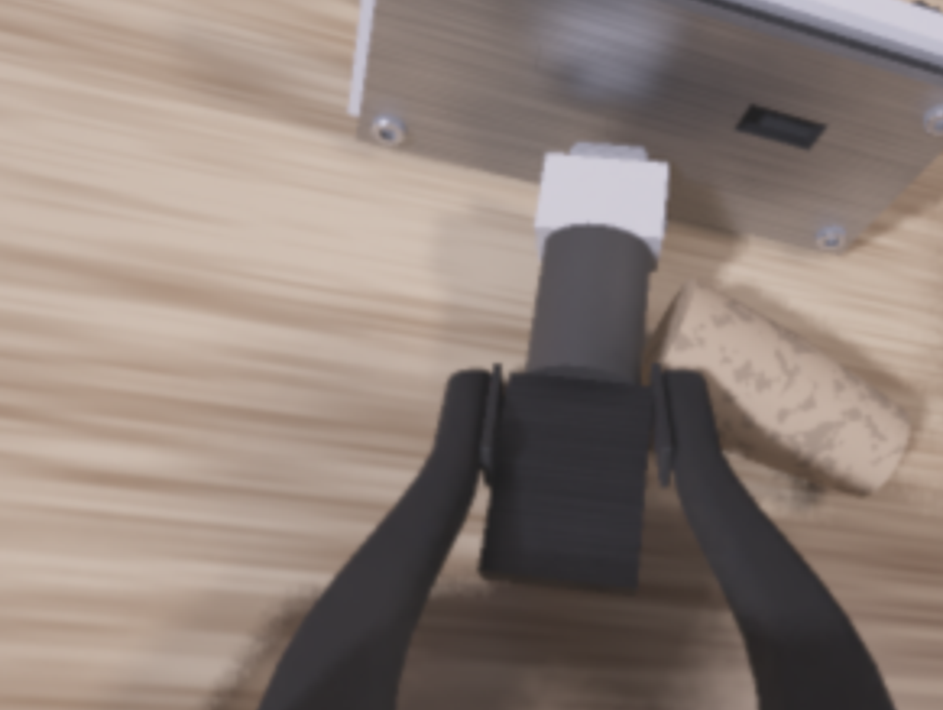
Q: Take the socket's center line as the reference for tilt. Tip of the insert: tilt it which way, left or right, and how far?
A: 5° to the left

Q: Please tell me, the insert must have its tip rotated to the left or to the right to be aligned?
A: To the left.

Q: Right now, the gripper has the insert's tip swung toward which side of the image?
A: Right

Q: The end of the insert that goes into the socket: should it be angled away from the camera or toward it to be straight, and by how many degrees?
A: Away from the camera, 4°

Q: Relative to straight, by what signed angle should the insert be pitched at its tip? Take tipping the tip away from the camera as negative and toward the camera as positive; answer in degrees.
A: -4°

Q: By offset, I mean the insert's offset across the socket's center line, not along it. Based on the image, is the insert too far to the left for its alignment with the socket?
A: Yes

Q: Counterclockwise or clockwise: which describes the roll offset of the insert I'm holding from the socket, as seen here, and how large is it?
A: Counterclockwise, 18°.
